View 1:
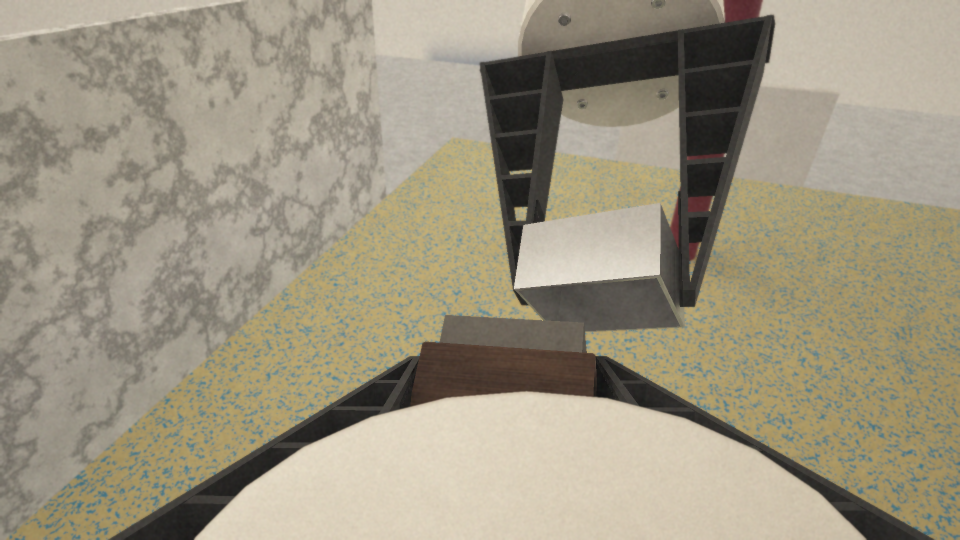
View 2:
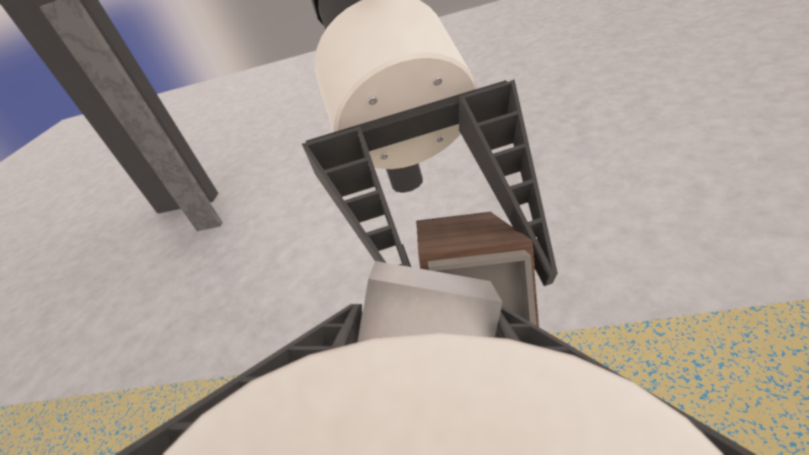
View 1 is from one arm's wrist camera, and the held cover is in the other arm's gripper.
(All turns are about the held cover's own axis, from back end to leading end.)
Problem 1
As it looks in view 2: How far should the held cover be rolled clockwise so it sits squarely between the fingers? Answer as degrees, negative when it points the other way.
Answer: -10
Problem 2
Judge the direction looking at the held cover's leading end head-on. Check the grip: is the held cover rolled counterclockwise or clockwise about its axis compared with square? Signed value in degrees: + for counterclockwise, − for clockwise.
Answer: 10
